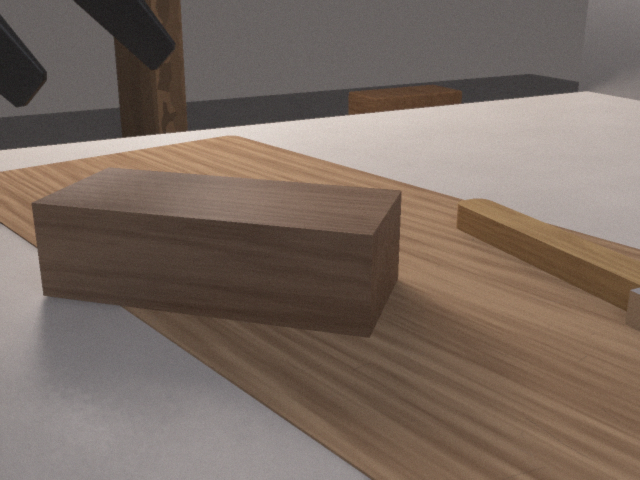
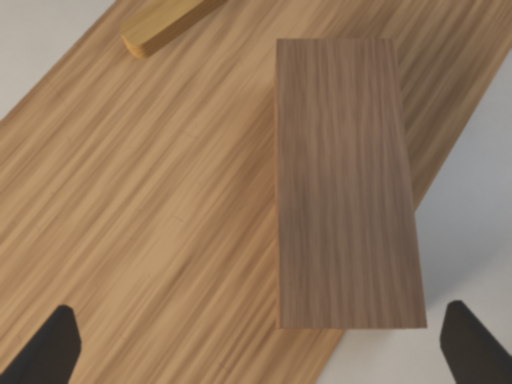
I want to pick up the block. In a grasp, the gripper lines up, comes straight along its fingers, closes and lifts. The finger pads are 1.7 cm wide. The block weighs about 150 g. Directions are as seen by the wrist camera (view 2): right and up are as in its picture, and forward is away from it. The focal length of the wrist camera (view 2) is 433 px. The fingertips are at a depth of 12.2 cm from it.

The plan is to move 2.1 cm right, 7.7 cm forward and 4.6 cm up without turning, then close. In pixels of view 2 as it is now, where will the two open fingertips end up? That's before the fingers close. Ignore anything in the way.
(192, 175) and (417, 172)

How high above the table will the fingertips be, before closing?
1.6 cm

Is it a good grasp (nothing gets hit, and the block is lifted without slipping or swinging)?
Yes.

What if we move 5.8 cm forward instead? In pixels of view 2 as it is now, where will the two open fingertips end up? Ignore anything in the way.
(134, 282) and (383, 279)
